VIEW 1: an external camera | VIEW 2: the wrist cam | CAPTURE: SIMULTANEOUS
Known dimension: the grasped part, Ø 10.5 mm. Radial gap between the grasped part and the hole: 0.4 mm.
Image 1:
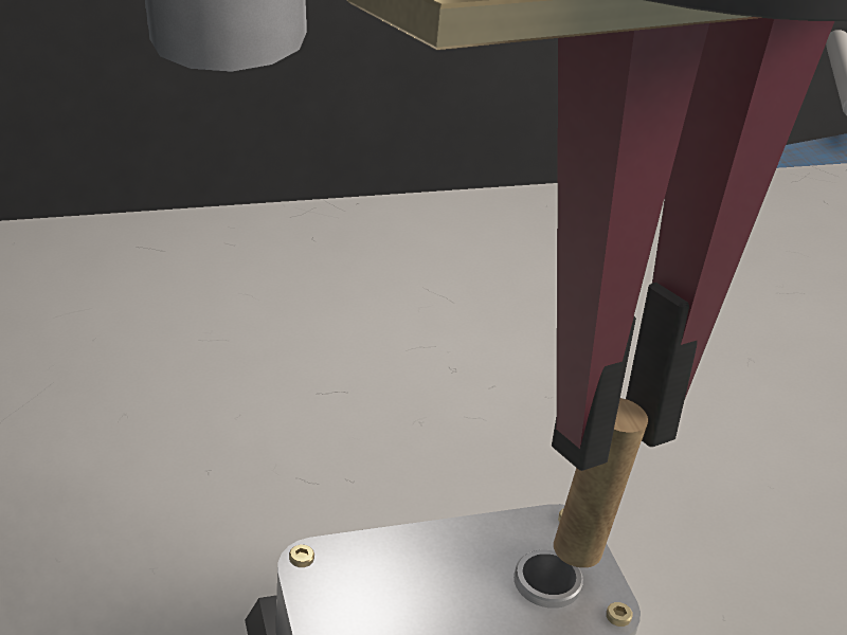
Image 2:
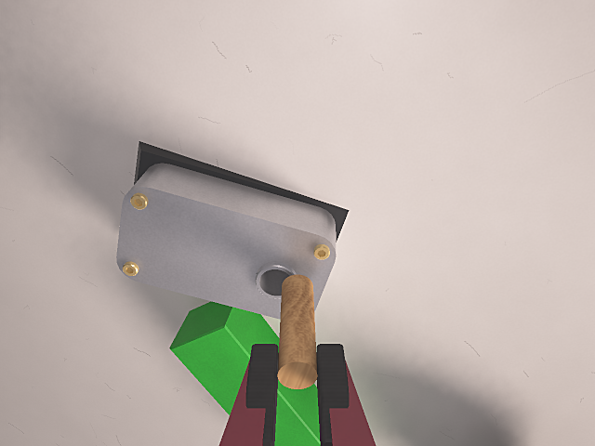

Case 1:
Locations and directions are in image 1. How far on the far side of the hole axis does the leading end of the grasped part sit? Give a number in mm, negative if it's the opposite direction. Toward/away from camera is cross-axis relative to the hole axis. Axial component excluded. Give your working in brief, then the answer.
Image 1: leading end at [577, 549], hole at [549, 574]
Image 2: leading end at [297, 287], hole at [275, 282]
Let g be the gap along the axis, d the offset away from image 1's camera, and s the offset to the right in image 1
s ≈ 4.5 mm
In image 1 it looks 6.4 mm out along the axis: 0.69 g + 0.73 d - 0.01 s = 6.4
In image 2 it looks 0.2 mm out along the axis: 0.61 g - 0.62 d + 0.49 s = 0.2
Solving: g = 2.9 mm, d = 6.1 mm
Final answer: 6.1
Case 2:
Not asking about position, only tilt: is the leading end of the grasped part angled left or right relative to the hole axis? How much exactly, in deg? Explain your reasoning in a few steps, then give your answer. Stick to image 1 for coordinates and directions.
Leading end at [577, 549]
30 mm back along its center line: [612, 442]
If it were straight, that would be at [603, 443]
The difference has a component of 8.5 px right
At about 5.15 px/mm, that's 8.5 / 5.15 = 1.7 mm
Its tail end leans asin(1.7 / 30) = 3° that way, so its leading end points left
Final answer: left, 3°
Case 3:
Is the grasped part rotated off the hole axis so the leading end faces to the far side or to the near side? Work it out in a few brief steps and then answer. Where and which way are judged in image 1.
If it were straight, the grasped part would be seen about 45° from end-on
It's seen about 47° from end-on
Its tail end leans 47 - 45 = 2° to the far side, so its leading end points to the near side
Final answer: near side
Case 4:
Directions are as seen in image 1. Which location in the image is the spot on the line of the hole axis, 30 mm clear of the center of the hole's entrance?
[573, 469]
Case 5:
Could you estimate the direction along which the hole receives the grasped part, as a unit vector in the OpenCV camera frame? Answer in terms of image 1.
[-0.09, 0.80, 0.59]
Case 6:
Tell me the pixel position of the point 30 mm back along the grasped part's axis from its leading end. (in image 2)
[297, 355]
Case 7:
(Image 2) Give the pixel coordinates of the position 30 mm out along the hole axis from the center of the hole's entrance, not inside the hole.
[265, 347]
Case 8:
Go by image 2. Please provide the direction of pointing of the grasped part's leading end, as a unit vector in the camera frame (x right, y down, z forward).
[0.00, -0.51, 0.86]
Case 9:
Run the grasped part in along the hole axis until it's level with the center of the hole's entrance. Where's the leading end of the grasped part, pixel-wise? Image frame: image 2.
[298, 281]
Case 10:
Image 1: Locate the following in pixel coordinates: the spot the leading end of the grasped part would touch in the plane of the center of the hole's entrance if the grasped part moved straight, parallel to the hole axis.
[575, 558]
